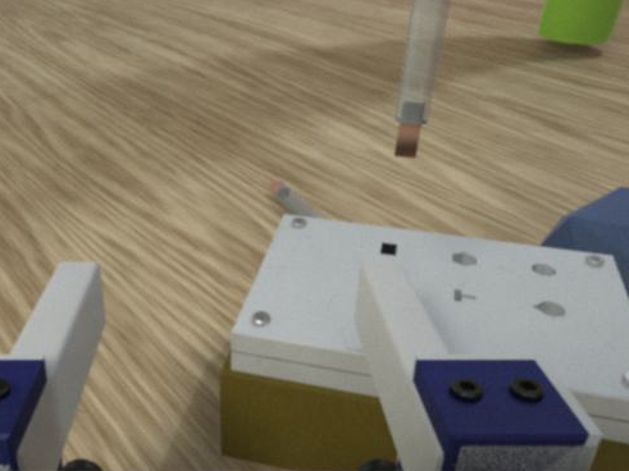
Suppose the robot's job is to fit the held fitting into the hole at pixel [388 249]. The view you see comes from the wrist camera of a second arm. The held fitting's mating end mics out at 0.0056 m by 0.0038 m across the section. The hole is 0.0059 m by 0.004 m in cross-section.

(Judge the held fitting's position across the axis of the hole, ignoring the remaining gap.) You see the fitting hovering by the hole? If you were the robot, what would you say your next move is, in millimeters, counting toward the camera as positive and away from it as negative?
-34 mm

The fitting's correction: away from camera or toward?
Away from the camera.

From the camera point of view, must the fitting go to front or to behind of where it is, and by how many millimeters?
To behind, 34 mm

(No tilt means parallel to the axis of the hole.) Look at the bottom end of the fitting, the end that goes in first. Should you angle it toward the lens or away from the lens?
away

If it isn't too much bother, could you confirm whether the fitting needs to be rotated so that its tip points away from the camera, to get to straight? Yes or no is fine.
Yes
